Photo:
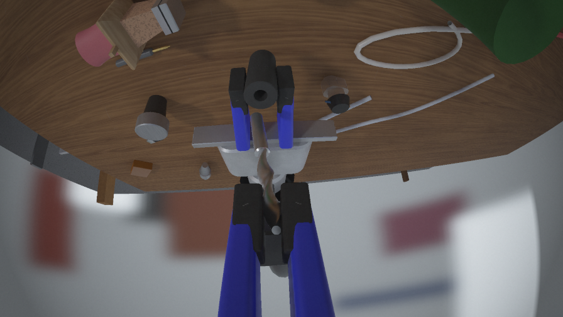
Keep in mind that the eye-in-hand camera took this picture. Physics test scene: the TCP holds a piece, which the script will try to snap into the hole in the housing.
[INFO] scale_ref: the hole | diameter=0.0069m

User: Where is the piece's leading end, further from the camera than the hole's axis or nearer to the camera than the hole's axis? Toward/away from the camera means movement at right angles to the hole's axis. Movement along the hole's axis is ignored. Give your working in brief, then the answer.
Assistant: Leading end at (256,116), hole at (260,96)
Gap along the axis ≈ 2.7 mm
Pushed straight in, it lands at (256,113)
Its miss has a component of 17.7 px further from the camera
Scale that way ≈ 1.53 px/mm
Offset = 17.7 / 1.53 = 11.6 mm
=> further
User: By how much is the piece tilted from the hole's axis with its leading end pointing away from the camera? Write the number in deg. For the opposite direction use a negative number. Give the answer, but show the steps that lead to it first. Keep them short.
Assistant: If it were straight, the piece would be seen about 40° from end-on
It's seen about 33° from end-on
Its back end leans 40 - 33 = 7° nearer to the camera, so its leading end points further from the camera
=> 7
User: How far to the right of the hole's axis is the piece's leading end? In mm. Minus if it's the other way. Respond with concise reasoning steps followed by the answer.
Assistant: Leading end at (256,116), hole at (260,96)
Gap along the axis ≈ 2.7 mm
Pushed straight in, it lands at (256,113)
Its miss has a component of 3.3 px to the left
Scale that way ≈ 1.93 px/mm
Offset = 3.3 / 1.93 = 1.7 mm
=> -1.7
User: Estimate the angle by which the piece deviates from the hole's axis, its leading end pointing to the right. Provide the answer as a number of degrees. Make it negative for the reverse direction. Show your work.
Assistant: Leading end at (256,116)
50 mm back along its center line: (269,193)
If it were straight, that would be at (252,203)
The difference has a component of 16.2 px to the right
At about 2.73 px/mm, that's 16.2 / 2.73 = 5.9 mm
Its back end leans asin(5.9 / 50) = 7° that way, so its leading end points to the left
=> -7
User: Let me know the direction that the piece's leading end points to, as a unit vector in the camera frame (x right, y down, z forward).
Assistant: [-0.18, -0.68, 0.71]
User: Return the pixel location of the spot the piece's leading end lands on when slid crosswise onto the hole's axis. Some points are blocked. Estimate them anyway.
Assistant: (260,99)
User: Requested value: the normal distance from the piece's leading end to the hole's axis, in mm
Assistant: 11.7 mm
